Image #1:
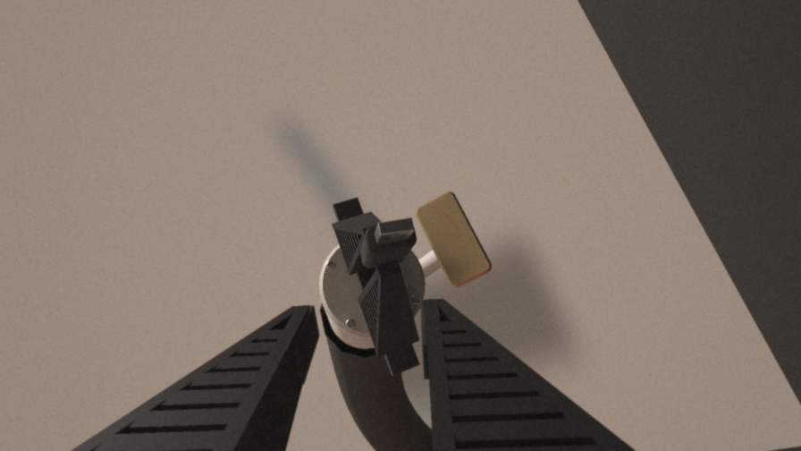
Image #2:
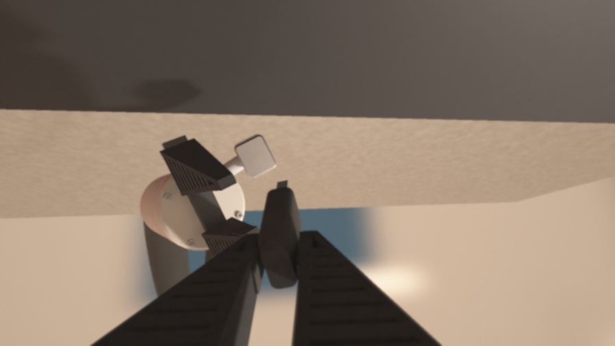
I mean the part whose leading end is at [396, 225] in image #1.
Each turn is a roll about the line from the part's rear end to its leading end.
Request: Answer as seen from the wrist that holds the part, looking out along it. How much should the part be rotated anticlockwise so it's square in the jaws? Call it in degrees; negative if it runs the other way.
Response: -8

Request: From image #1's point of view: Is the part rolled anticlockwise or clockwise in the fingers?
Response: clockwise

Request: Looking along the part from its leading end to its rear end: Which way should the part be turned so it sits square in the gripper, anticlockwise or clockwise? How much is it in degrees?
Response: anticlockwise, 8°
